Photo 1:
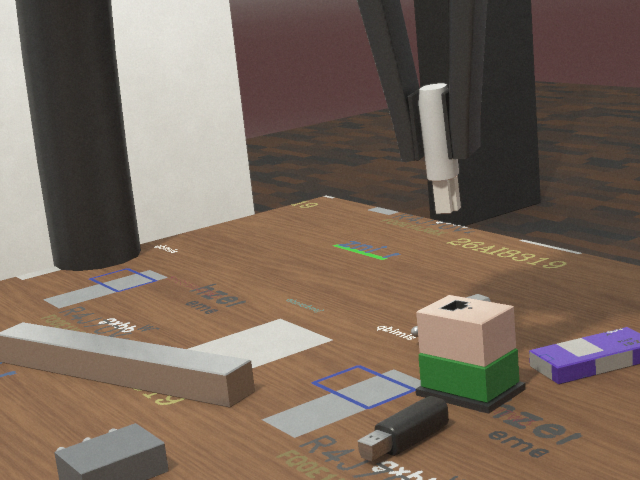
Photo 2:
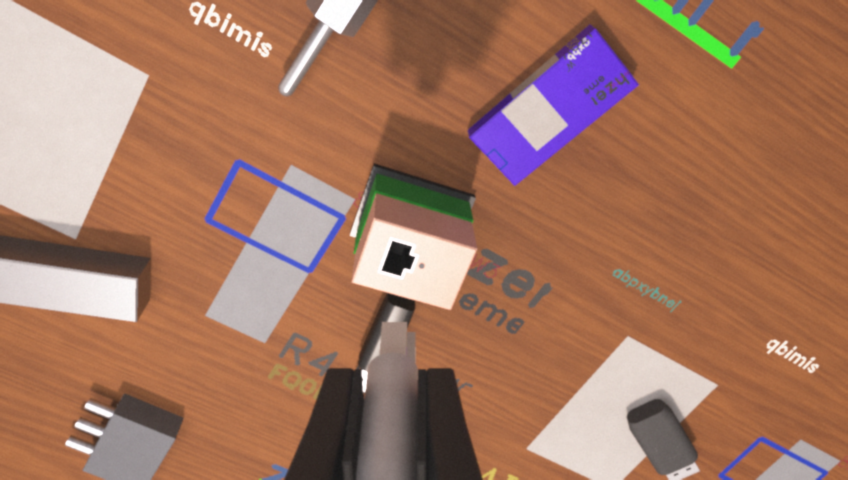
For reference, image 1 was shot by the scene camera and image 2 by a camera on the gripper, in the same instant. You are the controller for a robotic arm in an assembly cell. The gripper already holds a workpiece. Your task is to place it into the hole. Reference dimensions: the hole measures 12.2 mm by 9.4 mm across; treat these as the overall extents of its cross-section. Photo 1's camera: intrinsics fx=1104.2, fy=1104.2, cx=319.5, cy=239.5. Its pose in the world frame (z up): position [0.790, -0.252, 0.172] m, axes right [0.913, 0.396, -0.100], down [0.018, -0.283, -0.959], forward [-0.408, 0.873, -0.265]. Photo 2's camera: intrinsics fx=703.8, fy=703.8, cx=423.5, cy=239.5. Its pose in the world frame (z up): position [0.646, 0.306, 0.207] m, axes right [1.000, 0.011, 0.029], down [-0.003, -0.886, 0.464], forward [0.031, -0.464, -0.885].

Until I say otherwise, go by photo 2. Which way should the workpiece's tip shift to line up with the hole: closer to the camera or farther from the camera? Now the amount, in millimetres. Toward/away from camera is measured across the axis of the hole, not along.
0.1 mm farther
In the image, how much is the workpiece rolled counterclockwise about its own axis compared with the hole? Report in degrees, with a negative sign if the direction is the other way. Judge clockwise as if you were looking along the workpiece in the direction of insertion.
19
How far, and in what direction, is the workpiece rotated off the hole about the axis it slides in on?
19 degrees counterclockwise
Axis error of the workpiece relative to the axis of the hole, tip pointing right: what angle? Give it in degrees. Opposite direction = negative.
2
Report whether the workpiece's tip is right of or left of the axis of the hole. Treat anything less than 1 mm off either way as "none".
none
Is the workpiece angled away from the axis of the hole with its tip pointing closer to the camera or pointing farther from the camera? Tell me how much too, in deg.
2° closer
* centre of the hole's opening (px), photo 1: (454, 305)
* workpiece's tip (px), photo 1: (447, 209)
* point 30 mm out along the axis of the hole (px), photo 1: (449, 241)
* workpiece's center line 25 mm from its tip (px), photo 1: (440, 154)
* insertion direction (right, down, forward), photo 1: [0.10, 0.96, 0.27]
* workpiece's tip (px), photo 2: (395, 338)
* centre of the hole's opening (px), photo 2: (396, 258)
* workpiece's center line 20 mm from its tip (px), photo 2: (392, 390)
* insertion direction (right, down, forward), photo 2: [-0.03, -0.46, 0.89]
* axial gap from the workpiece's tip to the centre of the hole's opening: 44.3 mm
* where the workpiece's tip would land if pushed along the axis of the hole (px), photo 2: (396, 258)
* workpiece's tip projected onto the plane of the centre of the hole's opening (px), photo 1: (454, 305)
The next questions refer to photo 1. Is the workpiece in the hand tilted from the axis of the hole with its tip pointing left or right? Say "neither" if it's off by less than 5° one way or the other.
neither
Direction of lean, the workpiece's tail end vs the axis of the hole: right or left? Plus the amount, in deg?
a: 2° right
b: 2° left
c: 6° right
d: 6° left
b
